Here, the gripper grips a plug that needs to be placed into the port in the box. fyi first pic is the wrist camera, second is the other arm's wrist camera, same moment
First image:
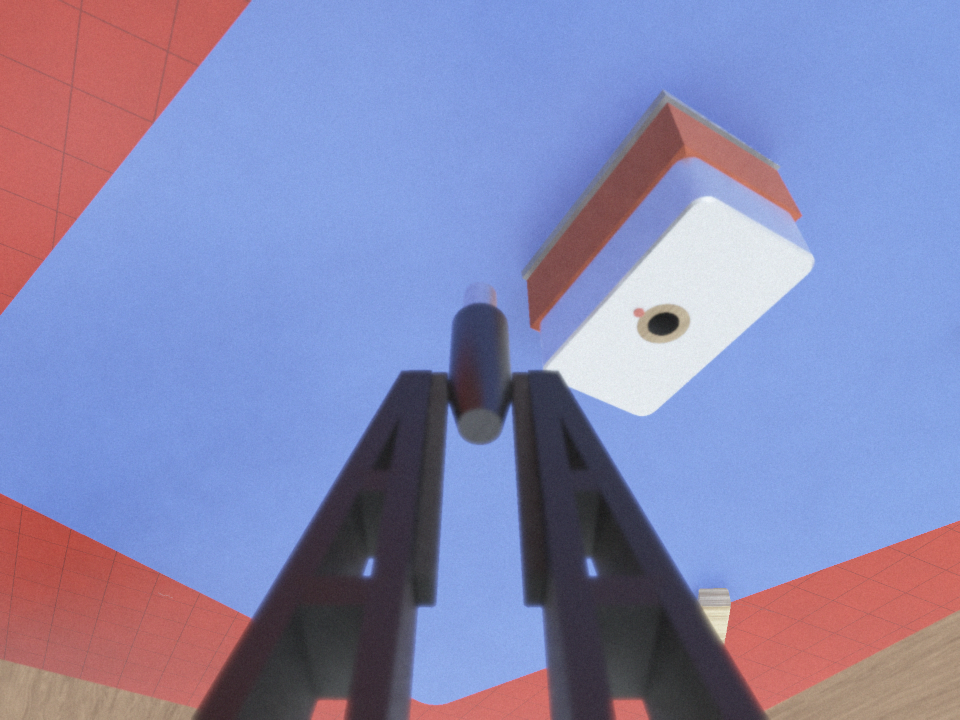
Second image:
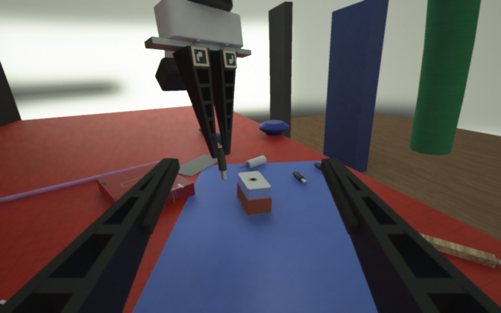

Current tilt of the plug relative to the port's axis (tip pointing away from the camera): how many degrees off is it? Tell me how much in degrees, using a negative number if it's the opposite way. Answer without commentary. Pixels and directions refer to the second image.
-8
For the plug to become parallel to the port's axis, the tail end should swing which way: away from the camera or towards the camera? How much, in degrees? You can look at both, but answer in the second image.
Towards, 8°
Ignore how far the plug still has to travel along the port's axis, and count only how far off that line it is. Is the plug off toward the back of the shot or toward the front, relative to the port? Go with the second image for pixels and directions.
Toward the front
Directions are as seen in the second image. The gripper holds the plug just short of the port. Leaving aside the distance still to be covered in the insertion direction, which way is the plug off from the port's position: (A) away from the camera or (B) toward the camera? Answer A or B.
B
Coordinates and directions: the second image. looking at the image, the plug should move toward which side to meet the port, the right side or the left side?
the right side
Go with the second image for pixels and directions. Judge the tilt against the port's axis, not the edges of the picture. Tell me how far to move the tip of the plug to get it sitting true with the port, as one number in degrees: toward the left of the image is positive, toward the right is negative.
8°
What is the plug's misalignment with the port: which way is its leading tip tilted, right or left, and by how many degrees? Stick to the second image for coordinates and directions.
Right, 8 degrees
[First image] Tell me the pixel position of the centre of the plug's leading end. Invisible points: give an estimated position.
(480, 294)
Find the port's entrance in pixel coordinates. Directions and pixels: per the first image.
(663, 324)
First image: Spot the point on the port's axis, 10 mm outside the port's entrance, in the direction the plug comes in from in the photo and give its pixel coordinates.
(673, 362)
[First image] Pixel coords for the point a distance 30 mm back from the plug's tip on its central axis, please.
(480, 400)
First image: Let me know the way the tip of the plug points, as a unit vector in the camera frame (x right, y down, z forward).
[0.00, -0.54, 0.84]
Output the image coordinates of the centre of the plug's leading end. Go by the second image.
(224, 179)
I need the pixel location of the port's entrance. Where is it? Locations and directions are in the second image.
(253, 179)
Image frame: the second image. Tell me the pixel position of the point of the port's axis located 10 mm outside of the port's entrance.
(253, 171)
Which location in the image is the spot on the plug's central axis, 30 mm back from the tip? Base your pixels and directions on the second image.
(220, 152)
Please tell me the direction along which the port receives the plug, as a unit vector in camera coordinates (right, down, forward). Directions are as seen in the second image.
[-0.03, 0.95, 0.31]
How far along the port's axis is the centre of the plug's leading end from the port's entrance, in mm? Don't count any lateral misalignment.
6.2 mm
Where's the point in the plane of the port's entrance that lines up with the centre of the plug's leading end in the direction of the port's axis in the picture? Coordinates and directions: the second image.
(224, 184)
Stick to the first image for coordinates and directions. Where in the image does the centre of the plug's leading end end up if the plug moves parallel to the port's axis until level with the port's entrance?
(480, 271)
